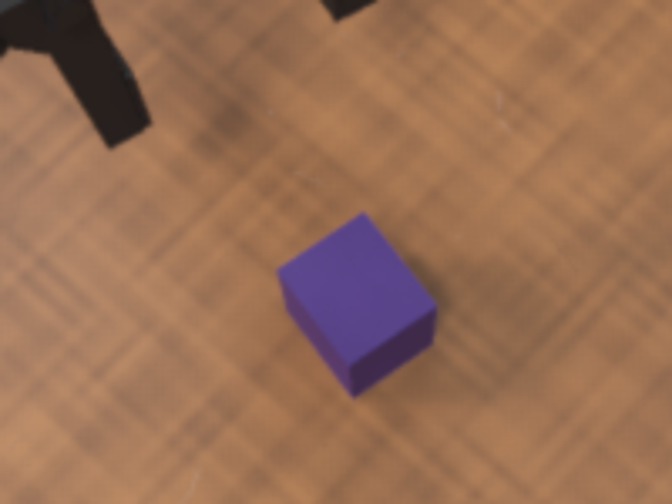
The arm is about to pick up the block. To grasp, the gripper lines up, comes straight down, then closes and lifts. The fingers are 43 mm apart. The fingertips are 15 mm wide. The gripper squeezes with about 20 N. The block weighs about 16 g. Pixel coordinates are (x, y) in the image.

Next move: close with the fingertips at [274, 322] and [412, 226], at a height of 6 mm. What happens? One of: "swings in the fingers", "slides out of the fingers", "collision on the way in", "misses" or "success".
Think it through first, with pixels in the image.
Way in: clear.
The fingers overlap it by 18 mm from their tips.
Width at the pads: 25 mm
Once gripped, the pads press on it head-on.
Weight: about 16 g
Center of mass: [358, 308], 12 mm horizontally from the middle of where it's gripped
The pads can hold that.
Answer: success
